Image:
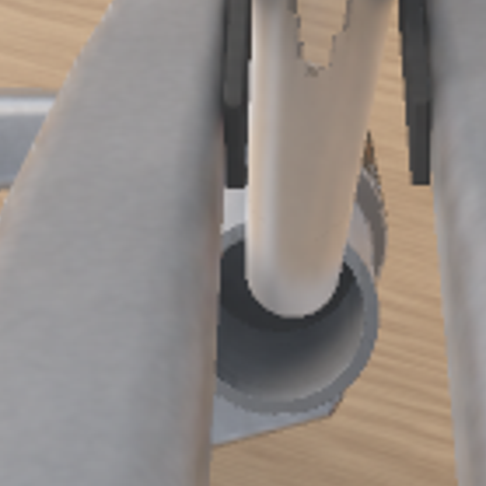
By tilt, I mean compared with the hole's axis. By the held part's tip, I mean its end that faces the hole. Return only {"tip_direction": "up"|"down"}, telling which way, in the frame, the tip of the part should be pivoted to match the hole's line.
{"tip_direction": "up"}

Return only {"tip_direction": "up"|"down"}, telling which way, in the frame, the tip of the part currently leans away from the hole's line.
{"tip_direction": "down"}

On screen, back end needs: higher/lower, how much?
Lower, 22°

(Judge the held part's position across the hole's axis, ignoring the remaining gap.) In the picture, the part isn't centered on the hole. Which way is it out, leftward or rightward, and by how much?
Rightward, 1 mm

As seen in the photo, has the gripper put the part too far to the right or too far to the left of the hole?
It has put it too far to the right.

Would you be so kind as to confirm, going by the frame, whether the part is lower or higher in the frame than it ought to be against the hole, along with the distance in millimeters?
Higher, 7 mm
